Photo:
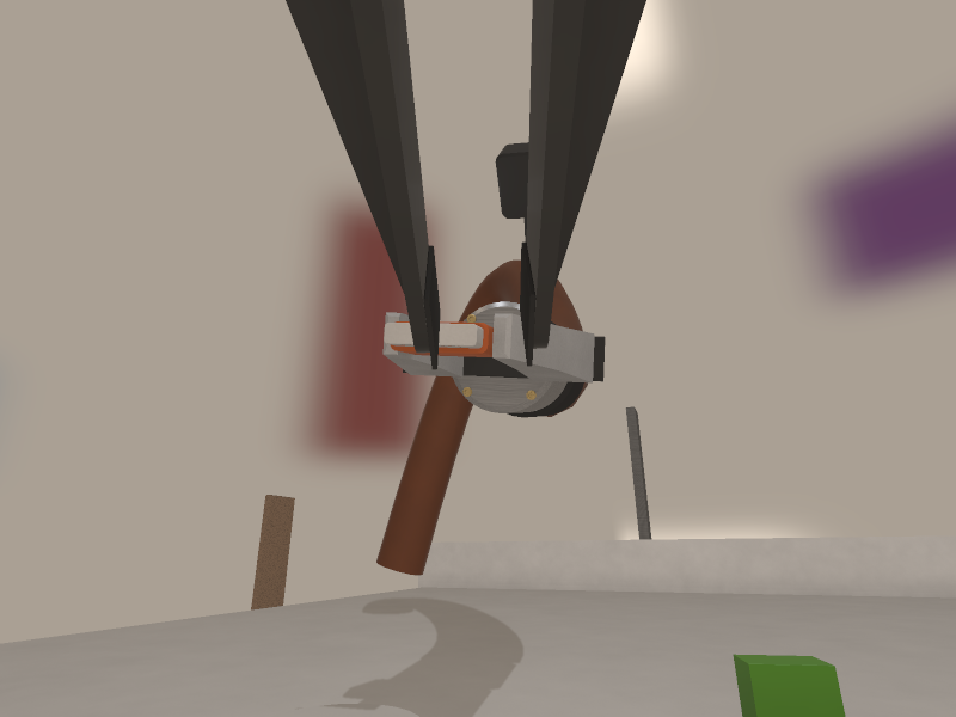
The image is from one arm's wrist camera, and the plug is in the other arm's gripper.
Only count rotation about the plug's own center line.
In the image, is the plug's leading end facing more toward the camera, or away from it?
Toward
